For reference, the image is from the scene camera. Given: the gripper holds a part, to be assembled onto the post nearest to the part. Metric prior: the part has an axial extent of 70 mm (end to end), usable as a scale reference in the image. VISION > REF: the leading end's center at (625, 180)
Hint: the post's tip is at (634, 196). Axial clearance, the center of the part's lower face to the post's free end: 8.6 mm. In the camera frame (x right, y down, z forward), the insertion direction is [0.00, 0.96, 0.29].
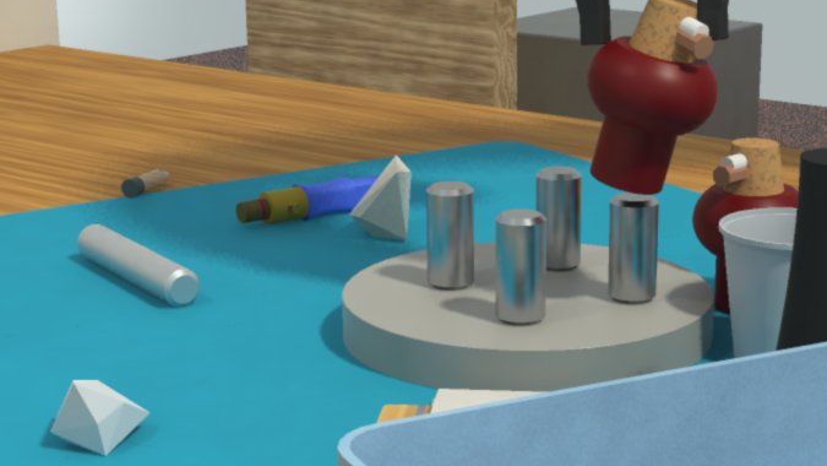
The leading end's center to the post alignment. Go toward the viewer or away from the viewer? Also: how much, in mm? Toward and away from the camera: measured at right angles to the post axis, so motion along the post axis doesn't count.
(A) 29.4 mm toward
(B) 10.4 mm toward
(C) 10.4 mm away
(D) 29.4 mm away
C
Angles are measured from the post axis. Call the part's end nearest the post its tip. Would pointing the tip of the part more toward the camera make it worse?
No
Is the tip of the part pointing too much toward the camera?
No
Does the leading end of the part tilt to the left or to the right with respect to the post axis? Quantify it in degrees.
Left, 14°
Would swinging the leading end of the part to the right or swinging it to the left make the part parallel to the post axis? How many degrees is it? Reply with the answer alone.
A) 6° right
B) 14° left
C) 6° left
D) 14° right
D
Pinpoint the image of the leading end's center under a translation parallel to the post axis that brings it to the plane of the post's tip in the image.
(625, 203)
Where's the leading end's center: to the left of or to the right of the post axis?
Left
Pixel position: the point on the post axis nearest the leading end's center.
(634, 174)
